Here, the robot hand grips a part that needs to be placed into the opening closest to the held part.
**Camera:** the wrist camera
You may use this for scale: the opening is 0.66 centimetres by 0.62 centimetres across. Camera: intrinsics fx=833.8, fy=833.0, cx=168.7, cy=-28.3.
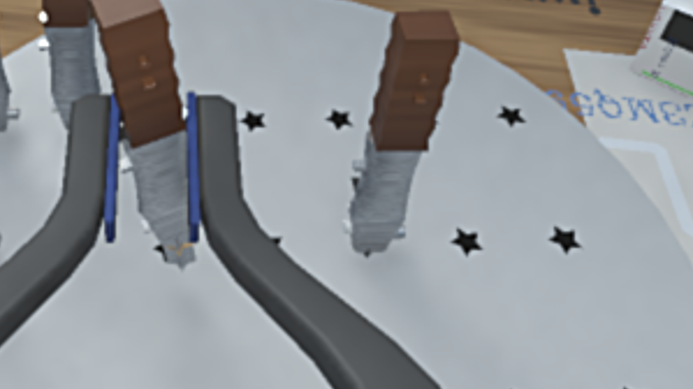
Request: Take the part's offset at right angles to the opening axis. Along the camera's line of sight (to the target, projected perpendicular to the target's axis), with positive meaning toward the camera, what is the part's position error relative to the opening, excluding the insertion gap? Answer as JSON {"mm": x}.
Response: {"mm": 6.2}
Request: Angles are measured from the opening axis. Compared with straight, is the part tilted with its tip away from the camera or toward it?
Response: It's tilted with its tip away from the camera.
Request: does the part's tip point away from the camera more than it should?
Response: yes
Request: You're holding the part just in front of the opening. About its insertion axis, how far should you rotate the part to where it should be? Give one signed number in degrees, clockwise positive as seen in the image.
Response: +18°
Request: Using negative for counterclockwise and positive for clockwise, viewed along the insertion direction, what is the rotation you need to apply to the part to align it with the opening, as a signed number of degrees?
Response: +18°
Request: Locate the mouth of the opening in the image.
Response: (169, 248)
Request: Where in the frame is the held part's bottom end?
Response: (181, 258)
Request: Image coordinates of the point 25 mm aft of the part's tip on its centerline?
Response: (166, 186)
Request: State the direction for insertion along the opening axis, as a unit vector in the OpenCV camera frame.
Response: [0.00, 0.77, 0.64]
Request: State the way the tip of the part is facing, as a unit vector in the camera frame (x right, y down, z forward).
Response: [0.11, 0.72, 0.69]
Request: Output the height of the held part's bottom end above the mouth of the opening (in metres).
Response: 0.0066
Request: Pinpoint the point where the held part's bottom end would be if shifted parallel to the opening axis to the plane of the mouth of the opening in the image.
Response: (181, 277)
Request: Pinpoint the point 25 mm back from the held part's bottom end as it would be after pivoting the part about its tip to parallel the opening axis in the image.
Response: (183, 177)
